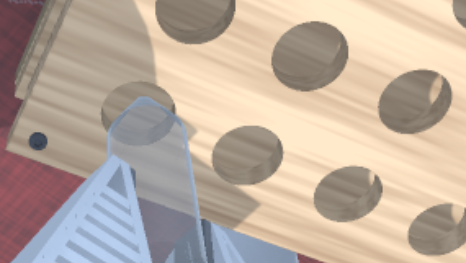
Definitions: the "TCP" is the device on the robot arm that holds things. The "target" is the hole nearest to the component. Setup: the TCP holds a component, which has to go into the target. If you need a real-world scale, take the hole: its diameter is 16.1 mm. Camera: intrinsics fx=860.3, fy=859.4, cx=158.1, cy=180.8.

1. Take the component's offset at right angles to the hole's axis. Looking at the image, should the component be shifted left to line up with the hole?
Yes

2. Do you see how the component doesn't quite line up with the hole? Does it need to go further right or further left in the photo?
It needs to go further left.

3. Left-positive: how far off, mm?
-1.3 mm

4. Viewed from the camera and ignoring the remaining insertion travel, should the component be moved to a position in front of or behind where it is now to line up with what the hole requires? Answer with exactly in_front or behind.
behind
